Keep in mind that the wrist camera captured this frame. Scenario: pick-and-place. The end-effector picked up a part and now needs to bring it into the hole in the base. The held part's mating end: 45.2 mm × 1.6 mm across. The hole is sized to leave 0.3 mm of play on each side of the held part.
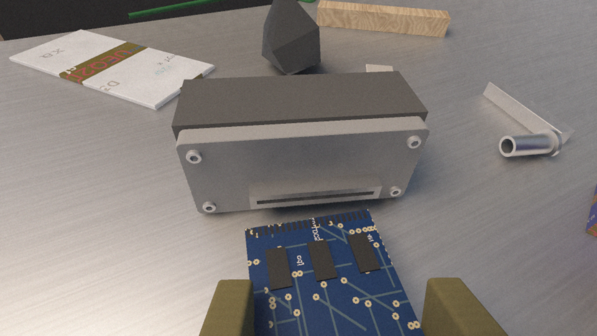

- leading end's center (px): (308, 219)
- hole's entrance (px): (316, 197)
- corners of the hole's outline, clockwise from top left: (256, 200), (374, 191), (373, 194), (257, 204)
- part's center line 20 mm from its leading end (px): (322, 271)
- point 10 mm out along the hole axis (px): (321, 219)
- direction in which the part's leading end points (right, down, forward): [-0.20, -0.70, 0.68]
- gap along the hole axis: 10 mm
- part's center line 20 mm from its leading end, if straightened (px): (317, 272)
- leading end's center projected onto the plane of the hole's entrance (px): (304, 198)
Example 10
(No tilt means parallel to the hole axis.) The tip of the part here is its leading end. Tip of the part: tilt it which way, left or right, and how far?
4.3° to the right
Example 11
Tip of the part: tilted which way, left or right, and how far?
4.3° to the left
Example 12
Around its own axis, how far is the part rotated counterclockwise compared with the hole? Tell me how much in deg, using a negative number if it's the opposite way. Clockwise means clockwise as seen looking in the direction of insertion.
0.4
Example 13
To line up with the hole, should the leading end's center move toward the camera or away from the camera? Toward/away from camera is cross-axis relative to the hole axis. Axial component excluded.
away
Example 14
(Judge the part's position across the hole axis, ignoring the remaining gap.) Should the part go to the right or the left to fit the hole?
It should go to the right.
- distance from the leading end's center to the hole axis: 5 mm
